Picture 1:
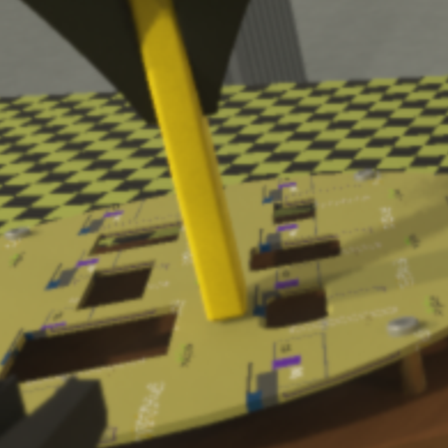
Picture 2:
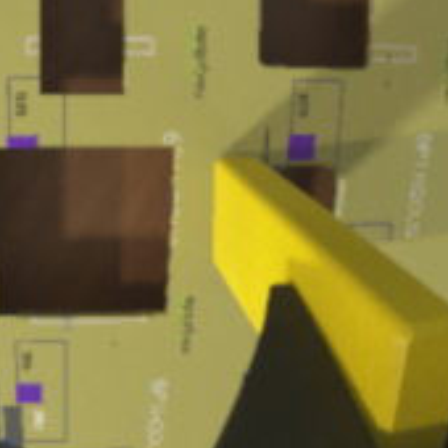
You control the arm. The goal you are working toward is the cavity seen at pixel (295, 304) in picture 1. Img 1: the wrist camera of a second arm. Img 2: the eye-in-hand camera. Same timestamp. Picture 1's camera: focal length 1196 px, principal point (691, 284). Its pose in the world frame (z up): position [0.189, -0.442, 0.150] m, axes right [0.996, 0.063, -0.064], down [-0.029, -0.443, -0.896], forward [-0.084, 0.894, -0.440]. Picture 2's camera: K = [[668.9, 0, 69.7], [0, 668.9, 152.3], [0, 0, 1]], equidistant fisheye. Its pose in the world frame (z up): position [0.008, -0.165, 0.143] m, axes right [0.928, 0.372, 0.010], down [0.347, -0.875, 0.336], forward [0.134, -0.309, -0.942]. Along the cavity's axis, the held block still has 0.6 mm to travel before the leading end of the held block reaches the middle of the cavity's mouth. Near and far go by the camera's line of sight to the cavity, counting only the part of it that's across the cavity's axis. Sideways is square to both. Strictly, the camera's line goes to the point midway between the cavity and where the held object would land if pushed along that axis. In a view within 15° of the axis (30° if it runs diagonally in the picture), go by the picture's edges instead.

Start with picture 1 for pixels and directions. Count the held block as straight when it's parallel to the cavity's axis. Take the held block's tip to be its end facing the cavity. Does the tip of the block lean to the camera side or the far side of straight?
It leans to the camera side, by 2°.
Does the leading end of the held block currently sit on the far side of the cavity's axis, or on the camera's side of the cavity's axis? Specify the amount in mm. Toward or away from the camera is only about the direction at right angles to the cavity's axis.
6 mm to the far side
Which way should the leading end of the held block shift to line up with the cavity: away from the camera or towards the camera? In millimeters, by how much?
6 mm towards
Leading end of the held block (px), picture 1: (229, 307)
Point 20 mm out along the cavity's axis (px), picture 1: (277, 222)
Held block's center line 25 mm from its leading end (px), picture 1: (204, 203)
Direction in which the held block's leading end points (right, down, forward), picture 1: [0.11, 0.95, 0.30]
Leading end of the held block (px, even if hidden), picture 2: (234, 210)
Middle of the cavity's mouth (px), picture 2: (303, 231)
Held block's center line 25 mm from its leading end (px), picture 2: (272, 253)
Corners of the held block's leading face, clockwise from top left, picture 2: (219, 161), (252, 160), (248, 256), (216, 258)
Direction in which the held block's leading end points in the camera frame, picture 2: [-0.01, -0.19, 0.98]
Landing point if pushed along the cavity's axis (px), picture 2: (233, 209)
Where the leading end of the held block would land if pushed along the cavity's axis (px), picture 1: (229, 310)
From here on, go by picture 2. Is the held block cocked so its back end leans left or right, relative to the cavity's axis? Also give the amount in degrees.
0°
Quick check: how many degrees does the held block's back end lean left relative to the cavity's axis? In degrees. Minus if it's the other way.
0
